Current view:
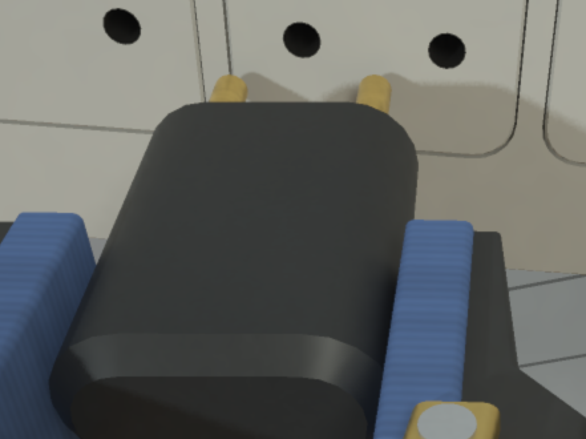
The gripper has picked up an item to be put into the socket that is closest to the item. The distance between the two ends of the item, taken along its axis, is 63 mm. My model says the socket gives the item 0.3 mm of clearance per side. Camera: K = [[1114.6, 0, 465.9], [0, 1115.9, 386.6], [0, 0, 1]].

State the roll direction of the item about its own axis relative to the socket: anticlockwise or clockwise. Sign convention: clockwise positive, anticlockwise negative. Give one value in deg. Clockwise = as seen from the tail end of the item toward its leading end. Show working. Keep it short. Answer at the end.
Across its leading end, its midline runs from x=216, y=88 to x=391, y=88
Matched to the socket, that would run from x=215, y=82 to x=391, y=93
So it's rolled about 4° anticlockwise
Final answer: -4
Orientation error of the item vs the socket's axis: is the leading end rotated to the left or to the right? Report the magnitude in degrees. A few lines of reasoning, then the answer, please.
Leading end at x=303, y=88
50 mm back along its center line: x=242, y=330
If it were straight, that would be at x=225, y=327
The difference has a component of 17.2 px to the right
At about 10.31 px/mm, that's 17.2 / 10.31 = 1.7 mm
Its tail end leans asin(1.7 / 50) = 2° that way, so its leading end points to the left
Final answer: left, 2 degrees
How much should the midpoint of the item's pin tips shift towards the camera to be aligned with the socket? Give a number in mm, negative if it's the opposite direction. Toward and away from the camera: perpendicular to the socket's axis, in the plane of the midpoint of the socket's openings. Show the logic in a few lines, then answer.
Leading end at x=303, y=88, socket at x=374, y=45
Gap along the axis ≈ 2.6 mm
Pushed straight in, it lands at x=306, y=78
Its miss has a component of 53.1 px further from the camera
Scale that way ≈ 6.91 px/mm
Offset = 53.1 / 6.91 = 7.7 mm
Final answer: 7.7
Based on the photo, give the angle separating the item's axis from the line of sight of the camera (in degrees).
29 degrees
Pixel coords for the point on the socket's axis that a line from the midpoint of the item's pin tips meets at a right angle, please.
x=372, y=54
